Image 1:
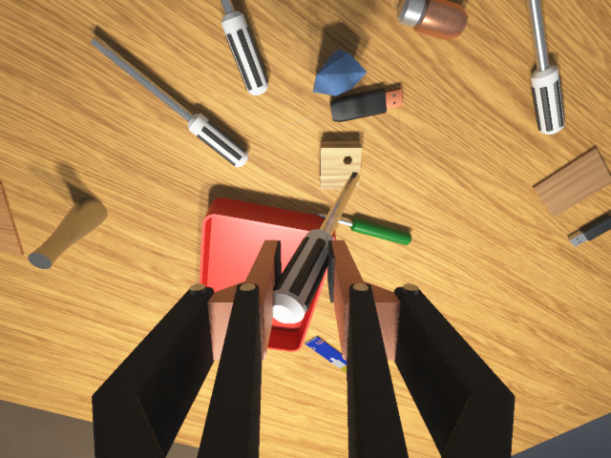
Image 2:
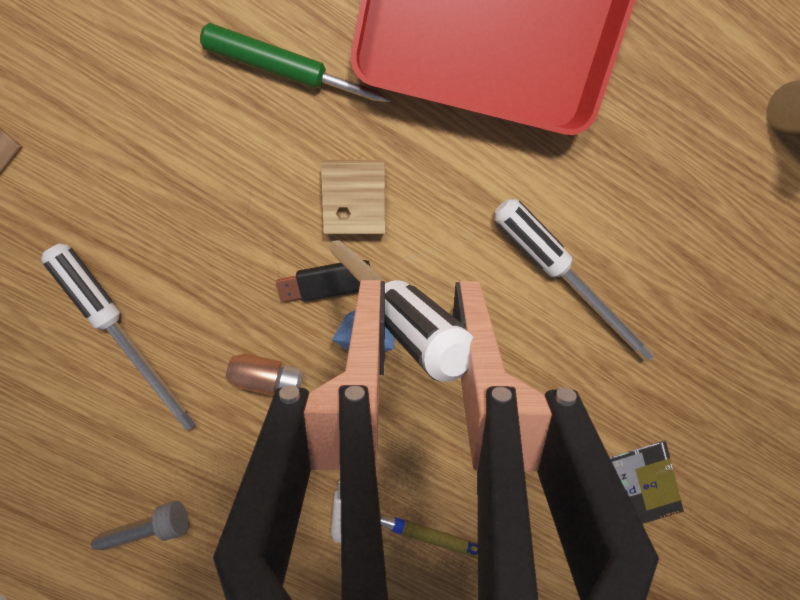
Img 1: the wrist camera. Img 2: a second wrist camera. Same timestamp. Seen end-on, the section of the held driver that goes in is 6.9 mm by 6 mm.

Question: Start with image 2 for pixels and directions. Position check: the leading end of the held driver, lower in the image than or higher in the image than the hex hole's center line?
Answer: Lower

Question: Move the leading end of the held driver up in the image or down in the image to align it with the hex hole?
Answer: Up

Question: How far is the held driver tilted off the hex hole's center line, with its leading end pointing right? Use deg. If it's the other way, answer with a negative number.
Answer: -20

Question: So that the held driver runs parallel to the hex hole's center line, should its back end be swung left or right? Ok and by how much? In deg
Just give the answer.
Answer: 20° left

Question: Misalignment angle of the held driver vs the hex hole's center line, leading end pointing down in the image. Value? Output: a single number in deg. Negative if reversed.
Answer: 0

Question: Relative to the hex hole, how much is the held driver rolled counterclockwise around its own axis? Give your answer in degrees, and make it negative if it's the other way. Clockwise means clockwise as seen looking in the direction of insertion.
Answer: -1
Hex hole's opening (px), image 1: (347, 160)
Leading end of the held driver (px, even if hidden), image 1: (355, 176)
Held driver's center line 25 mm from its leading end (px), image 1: (346, 192)
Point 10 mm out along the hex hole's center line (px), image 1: (349, 165)
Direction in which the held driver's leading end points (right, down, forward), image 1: [0.34, -0.54, 0.77]
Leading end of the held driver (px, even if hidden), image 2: (335, 246)
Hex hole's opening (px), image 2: (343, 213)
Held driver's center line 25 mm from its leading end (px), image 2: (351, 261)
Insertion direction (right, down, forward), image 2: [-0.01, -0.34, 0.94]
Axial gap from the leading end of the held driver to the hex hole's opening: 42.1 mm
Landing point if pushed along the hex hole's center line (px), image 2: (343, 226)
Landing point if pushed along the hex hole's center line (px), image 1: (348, 152)
